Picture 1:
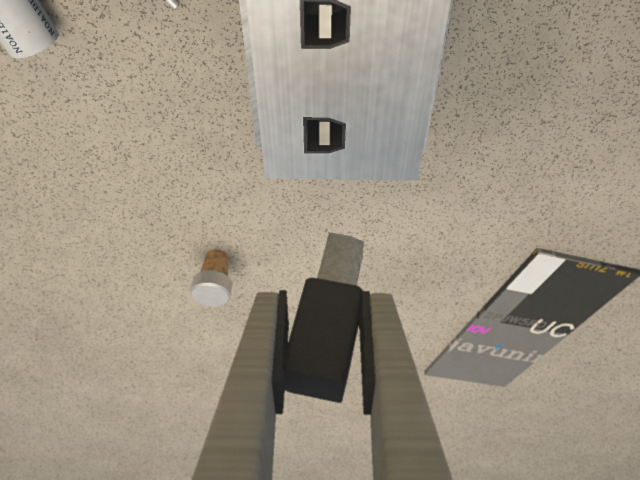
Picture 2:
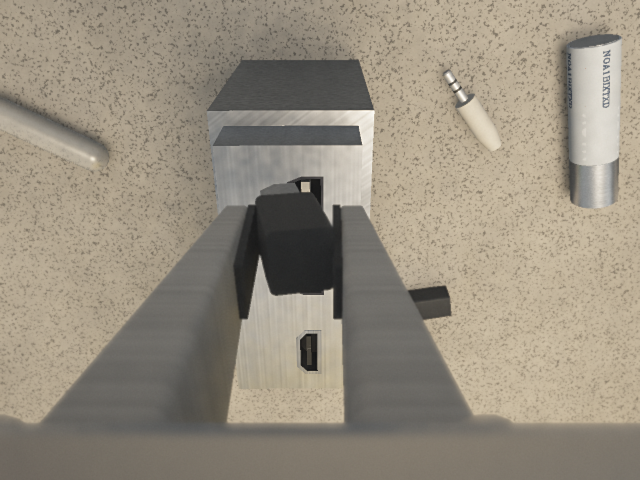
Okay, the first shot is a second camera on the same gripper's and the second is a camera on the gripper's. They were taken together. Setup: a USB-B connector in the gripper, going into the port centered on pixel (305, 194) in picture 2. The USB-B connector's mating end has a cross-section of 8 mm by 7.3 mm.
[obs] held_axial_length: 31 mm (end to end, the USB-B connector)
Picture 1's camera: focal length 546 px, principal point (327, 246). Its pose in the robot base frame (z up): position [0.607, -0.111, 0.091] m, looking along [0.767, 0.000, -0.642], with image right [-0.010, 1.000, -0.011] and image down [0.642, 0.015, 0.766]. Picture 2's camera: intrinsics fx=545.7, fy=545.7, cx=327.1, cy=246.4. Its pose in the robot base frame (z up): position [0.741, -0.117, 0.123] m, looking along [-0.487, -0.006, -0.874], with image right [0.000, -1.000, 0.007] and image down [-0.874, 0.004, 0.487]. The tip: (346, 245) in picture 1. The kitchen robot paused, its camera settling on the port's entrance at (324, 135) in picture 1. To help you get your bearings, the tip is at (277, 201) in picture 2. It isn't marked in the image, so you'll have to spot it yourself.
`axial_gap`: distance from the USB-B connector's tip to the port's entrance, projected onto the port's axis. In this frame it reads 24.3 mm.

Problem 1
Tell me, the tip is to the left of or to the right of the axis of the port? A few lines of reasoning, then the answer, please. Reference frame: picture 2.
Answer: Tip at (277, 201), port at (305, 194)
Gap along the axis ≈ 24.3 mm
Pushed straight in, it lands at (284, 161)
Its miss has a component of 24.3 px left
Scale that way ≈ 3.95 px/mm
Offset = 24.3 / 3.95 = 6.2 mm
Answer: left

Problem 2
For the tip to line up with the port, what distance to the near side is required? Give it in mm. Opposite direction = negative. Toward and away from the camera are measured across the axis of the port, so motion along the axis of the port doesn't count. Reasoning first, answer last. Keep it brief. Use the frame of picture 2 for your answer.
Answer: Picture 2: tip at (277, 201), port at (305, 194)
Picture 1: tip at (346, 245), port at (324, 135)
Let g be the gap along the axis, d the offset away from picture 2's camera, and s the offset to the right in picture 2
s ≈ -6.2 mm
In picture 2 it looks 1.9 mm out along the axis: 0.4 g + 0.91 d + 0.05 s = 1.9
In picture 1 it looks 22.2 mm out along the axis: 0.62 g - 0.78 d - 0.1 s = 22.2
Solving: g = 24.4 mm, d = -8.3 mm
Answer: -8.3

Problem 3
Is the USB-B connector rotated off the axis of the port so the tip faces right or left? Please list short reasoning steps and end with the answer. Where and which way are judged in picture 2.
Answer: Tip at (277, 201)
30 mm back along its center line: (301, 259)
If it were straight, that would be at (264, 278)
The difference has a component of 34.2 px right
At about 6.18 px/mm, that's 34.2 / 6.18 = 5.5 mm
Its tail end leans asin(5.5 / 30) = 11° that way, so its tip points left
Answer: left

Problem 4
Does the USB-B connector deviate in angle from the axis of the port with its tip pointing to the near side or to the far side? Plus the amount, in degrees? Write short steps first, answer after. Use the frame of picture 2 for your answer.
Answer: Tip at (277, 201)
30 mm back along its center line: (301, 259)
If it were straight, that would be at (264, 278)
The difference has a component of 20.0 px to the near side
At about 5.25 px/mm, that's 20.0 / 5.25 = 3.8 mm
Its tail end leans asin(3.8 / 30) = 7° that way, so its tip points to the far side
Answer: far side, 7 degrees
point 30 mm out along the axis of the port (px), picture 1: (322, 237)
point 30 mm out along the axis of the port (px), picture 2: (301, 252)
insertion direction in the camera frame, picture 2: [-0.01, -0.49, 0.87]
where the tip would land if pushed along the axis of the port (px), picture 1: (345, 166)
